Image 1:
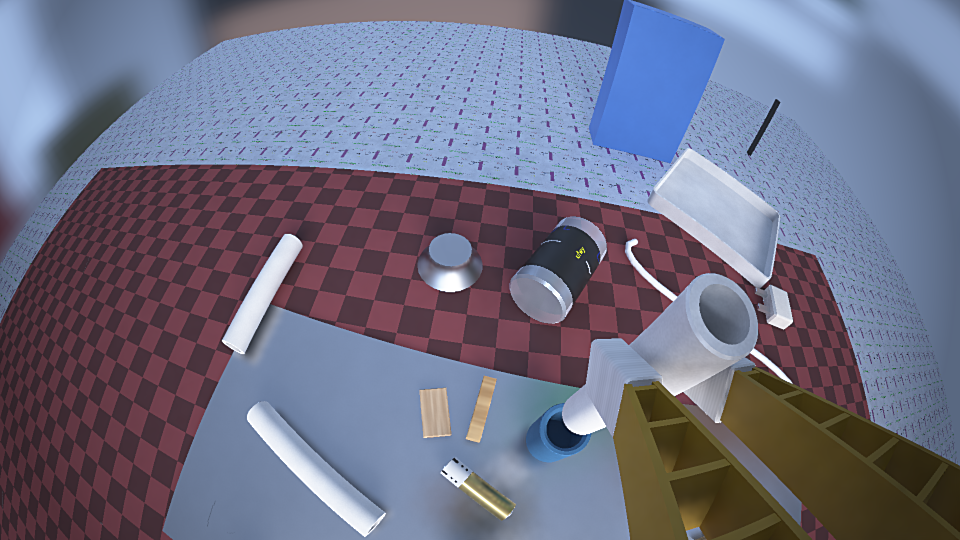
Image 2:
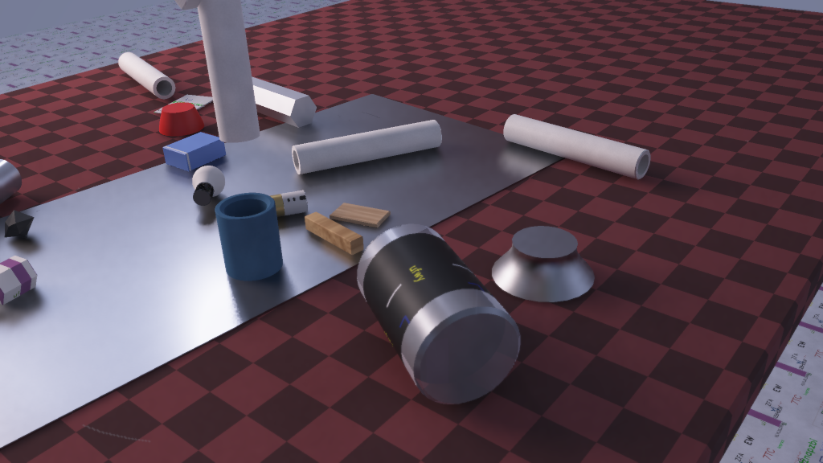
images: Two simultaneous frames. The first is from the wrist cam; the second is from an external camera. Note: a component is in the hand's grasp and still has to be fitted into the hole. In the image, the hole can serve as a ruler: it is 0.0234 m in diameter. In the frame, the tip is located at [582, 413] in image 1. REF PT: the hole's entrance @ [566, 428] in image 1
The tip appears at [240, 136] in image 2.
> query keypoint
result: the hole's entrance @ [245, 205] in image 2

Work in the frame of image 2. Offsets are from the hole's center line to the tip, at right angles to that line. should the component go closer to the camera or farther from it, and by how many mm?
closer to the camera, 2.5 mm
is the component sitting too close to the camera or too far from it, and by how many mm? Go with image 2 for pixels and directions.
too far from the camera, 2.5 mm
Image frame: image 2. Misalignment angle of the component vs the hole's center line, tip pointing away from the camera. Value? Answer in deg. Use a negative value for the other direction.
-5
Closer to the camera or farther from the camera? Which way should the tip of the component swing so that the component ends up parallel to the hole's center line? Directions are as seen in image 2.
Farther
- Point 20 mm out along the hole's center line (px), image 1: [577, 421]
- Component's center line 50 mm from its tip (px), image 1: [623, 388]
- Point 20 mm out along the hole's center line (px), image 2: [239, 171]
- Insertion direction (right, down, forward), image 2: [0.03, 0.87, 0.48]
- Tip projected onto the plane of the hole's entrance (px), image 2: [250, 202]
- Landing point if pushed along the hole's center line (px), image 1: [560, 429]
